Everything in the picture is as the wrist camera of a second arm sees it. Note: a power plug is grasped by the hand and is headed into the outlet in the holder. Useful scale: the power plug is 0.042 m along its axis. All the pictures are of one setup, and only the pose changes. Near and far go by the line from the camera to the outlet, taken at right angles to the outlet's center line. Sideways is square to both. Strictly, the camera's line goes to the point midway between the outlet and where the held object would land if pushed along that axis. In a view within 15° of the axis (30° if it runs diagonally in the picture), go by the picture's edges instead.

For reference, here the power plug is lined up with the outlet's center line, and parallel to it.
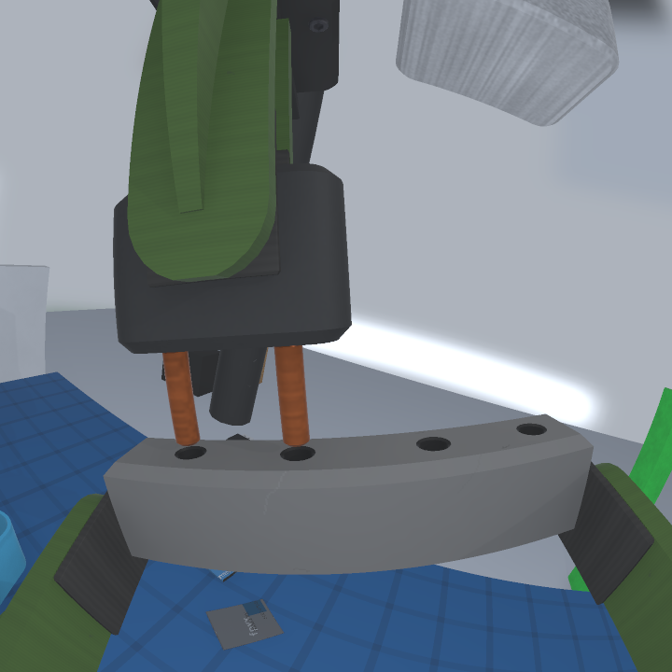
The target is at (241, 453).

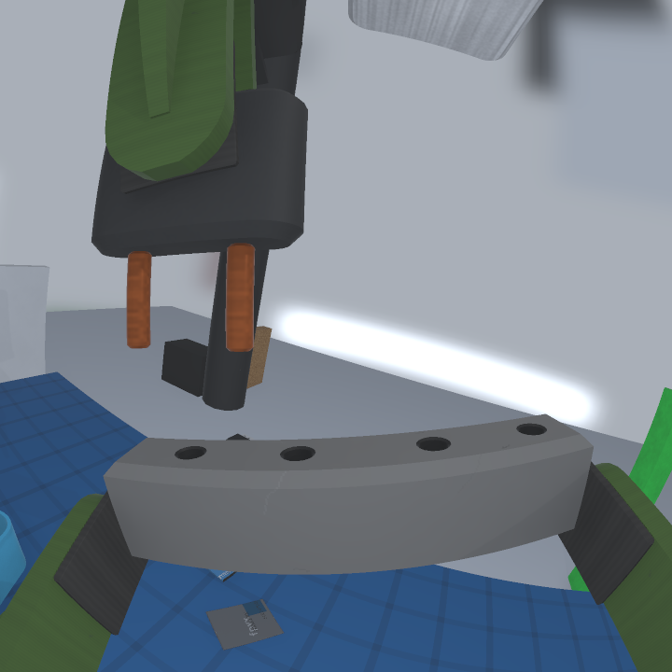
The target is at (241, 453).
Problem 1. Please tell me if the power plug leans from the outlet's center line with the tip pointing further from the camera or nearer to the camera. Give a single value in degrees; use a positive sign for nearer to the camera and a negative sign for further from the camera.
+1
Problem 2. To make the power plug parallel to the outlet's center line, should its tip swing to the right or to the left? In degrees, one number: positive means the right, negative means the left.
+4
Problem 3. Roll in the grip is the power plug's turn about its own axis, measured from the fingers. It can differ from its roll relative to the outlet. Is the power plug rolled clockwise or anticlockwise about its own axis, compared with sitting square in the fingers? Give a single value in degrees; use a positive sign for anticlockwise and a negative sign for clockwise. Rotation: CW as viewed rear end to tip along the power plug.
-4
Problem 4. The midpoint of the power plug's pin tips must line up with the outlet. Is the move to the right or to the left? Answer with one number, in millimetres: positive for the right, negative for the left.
+6.9
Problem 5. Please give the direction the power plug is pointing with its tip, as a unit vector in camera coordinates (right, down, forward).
[-0.01, 1.00, 0.06]

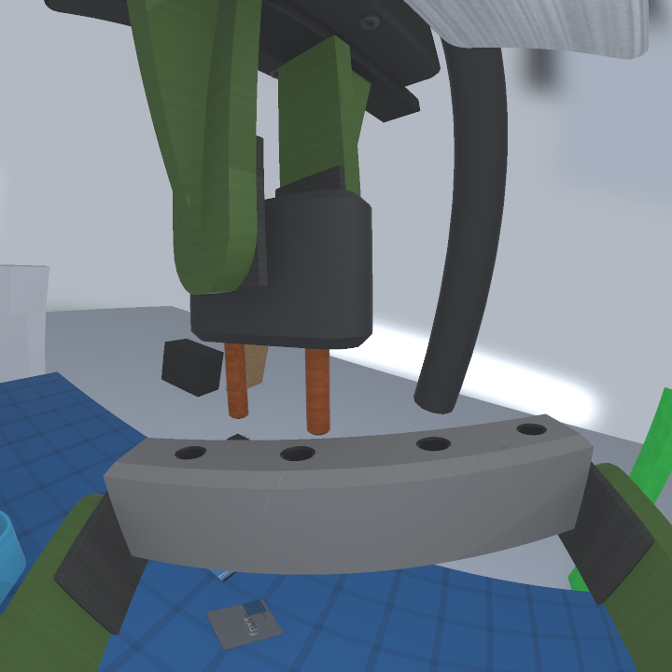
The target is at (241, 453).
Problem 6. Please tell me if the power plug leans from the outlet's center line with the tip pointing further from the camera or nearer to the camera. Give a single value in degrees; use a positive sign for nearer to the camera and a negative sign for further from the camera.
-1
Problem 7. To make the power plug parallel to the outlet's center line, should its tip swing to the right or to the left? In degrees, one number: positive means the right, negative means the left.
+3
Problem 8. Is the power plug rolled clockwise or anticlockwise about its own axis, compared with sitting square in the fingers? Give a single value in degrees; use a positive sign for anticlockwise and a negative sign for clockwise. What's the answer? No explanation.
+15
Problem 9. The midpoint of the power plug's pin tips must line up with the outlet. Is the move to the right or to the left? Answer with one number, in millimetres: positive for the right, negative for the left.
-6.9
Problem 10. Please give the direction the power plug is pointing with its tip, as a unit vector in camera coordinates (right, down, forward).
[0.00, 0.99, 0.11]

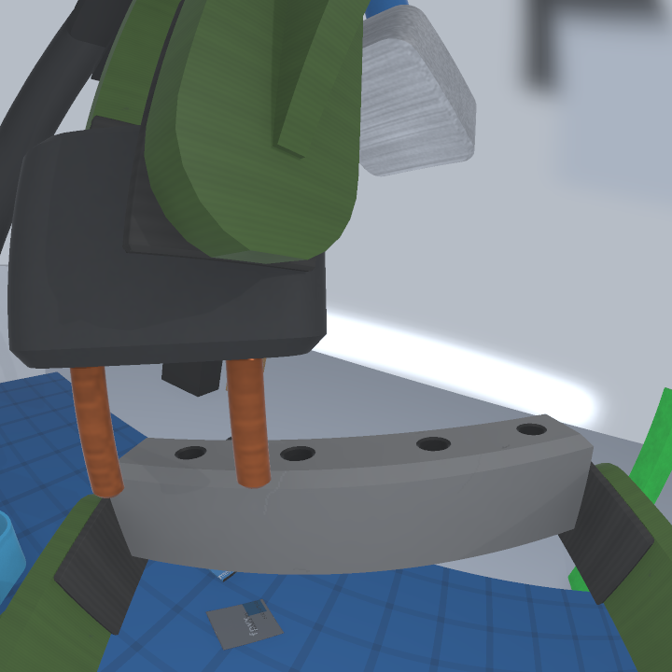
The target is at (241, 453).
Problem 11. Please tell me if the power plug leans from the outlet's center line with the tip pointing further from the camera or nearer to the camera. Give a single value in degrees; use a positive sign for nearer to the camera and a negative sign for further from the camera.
+1
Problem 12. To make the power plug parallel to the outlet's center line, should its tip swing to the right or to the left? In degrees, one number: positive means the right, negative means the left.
+3
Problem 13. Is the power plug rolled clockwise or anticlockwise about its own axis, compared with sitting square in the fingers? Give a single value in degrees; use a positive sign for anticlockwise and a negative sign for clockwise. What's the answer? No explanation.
-32
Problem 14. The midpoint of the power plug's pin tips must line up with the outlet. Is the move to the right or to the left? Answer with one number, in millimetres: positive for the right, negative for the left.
+9.8
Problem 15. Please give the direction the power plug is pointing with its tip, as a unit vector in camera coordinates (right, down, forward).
[0.02, 1.00, 0.06]

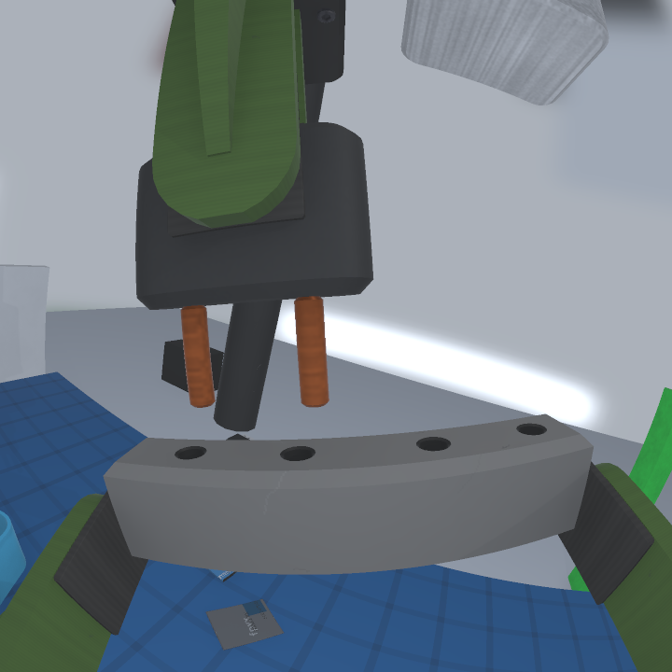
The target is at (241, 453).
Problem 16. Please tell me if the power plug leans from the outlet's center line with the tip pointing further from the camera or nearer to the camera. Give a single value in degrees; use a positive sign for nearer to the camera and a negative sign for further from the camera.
+1
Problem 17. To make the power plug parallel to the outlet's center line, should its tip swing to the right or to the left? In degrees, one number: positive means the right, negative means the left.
0
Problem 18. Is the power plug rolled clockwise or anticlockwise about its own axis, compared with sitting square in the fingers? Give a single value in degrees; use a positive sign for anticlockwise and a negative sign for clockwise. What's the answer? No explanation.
-4
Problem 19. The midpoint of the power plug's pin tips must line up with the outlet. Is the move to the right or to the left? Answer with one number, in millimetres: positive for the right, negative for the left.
-3.4
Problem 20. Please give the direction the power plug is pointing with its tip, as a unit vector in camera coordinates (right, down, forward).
[0.06, 0.99, 0.08]

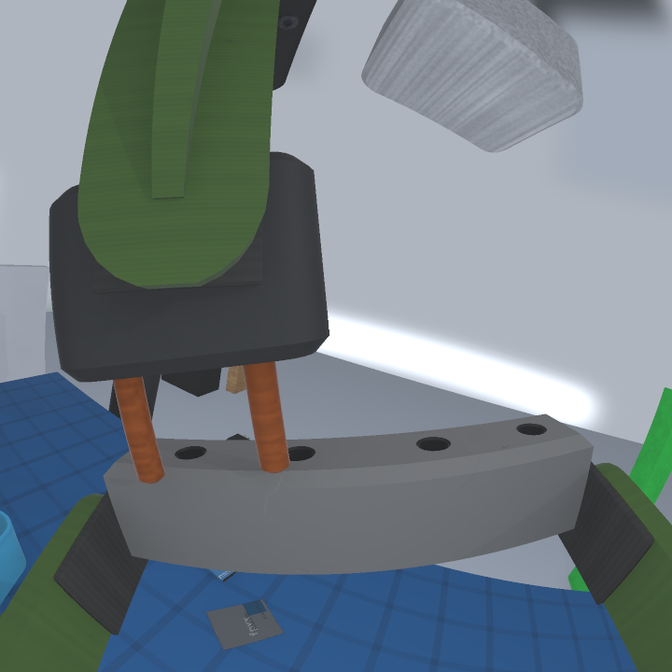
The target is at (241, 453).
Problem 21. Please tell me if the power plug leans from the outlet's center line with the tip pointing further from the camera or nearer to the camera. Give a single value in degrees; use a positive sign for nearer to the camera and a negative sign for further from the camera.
0
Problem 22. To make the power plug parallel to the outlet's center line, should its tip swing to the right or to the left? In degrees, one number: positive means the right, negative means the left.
-2
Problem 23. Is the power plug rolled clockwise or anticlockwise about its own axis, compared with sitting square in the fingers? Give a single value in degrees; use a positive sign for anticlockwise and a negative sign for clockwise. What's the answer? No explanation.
-7
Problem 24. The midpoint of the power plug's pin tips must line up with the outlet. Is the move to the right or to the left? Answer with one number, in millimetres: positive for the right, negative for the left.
+5.3
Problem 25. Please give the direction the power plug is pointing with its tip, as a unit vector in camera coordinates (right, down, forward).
[0.10, 0.99, 0.12]

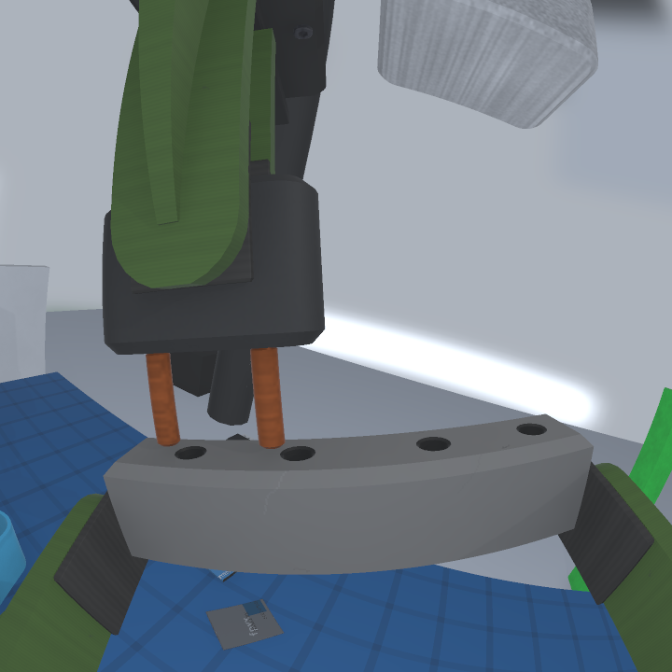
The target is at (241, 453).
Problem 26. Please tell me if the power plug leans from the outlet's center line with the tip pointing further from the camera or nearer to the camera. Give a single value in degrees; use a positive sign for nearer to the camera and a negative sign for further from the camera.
+3
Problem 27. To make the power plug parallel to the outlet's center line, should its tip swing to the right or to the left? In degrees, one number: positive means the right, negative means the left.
+1
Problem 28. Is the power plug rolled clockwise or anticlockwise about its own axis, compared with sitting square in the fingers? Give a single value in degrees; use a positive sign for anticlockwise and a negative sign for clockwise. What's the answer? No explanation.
0
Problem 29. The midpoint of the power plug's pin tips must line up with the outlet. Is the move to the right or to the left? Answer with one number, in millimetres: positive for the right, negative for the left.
+3.8
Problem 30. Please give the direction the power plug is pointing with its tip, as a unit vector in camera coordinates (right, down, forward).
[0.06, 1.00, 0.05]

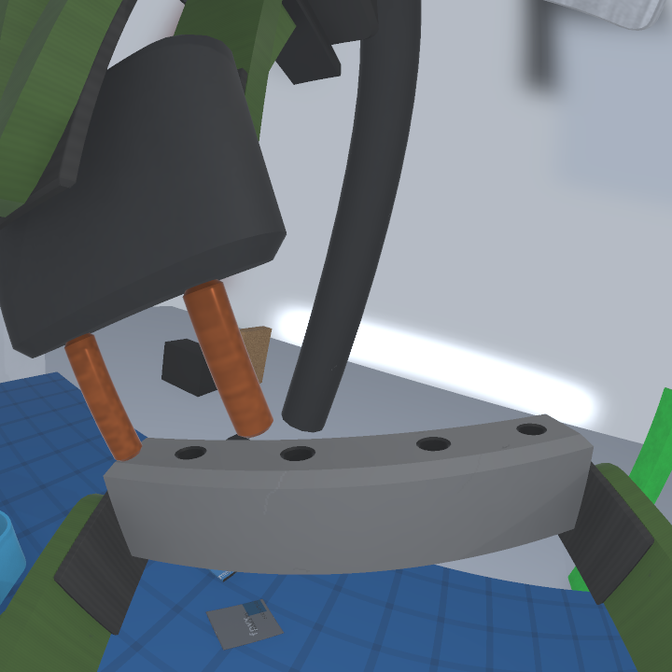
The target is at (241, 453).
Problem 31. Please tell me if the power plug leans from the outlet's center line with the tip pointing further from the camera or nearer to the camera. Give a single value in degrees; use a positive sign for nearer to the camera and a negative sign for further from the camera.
-1
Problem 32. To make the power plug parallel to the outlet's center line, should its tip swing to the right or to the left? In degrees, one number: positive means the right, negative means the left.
-15
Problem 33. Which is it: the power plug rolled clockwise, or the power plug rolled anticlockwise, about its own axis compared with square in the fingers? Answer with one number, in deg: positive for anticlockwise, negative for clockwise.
+13
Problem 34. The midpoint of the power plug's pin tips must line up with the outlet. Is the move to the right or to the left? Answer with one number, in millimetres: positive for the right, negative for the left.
+7.6
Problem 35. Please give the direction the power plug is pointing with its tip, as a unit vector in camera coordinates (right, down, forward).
[0.29, 0.93, 0.22]
